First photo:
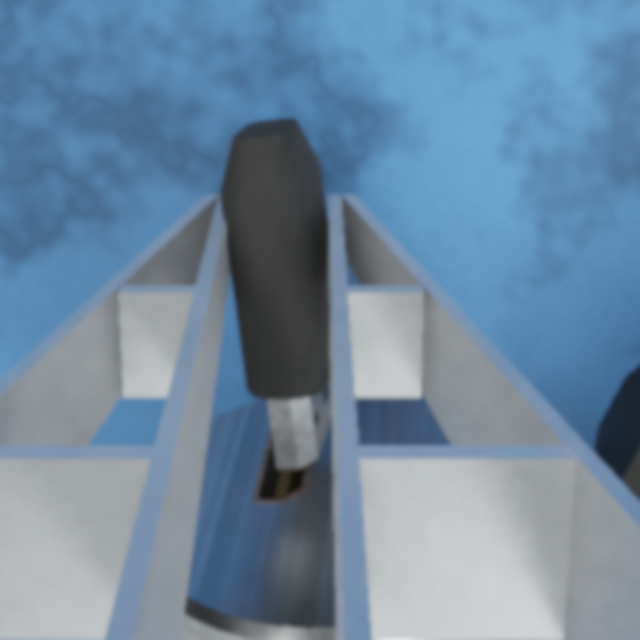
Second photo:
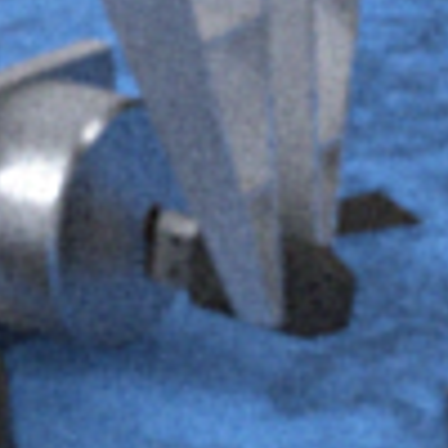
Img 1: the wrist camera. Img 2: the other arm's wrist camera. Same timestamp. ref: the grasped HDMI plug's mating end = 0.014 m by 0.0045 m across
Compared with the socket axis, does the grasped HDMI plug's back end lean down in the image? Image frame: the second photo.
yes
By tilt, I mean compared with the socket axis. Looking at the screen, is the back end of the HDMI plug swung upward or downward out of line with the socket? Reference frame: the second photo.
downward
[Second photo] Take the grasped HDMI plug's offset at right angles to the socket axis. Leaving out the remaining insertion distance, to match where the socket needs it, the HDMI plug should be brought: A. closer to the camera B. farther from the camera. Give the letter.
B
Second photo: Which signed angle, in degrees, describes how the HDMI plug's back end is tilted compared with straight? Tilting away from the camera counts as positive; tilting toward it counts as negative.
+7.4°
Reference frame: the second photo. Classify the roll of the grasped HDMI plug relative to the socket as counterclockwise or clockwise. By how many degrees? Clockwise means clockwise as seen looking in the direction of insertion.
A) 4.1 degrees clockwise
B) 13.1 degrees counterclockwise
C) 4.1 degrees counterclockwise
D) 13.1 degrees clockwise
A
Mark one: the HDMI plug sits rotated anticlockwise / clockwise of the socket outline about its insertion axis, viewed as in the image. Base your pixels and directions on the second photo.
clockwise
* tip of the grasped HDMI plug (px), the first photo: (307, 441)
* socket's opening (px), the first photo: (285, 463)
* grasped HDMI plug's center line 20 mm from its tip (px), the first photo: (285, 282)
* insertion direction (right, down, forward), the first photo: [0.04, 0.98, 0.20]
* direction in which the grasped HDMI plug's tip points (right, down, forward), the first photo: [0.13, 0.99, 0.09]
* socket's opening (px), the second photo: (152, 244)
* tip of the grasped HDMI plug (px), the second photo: (160, 247)
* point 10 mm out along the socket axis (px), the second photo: (196, 254)
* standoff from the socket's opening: 3.8 mm
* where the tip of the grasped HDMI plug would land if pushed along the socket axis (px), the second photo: (143, 243)
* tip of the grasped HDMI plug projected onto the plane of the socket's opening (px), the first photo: (308, 469)
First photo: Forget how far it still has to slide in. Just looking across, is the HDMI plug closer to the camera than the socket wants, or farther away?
closer
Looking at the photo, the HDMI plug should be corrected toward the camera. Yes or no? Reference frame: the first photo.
No
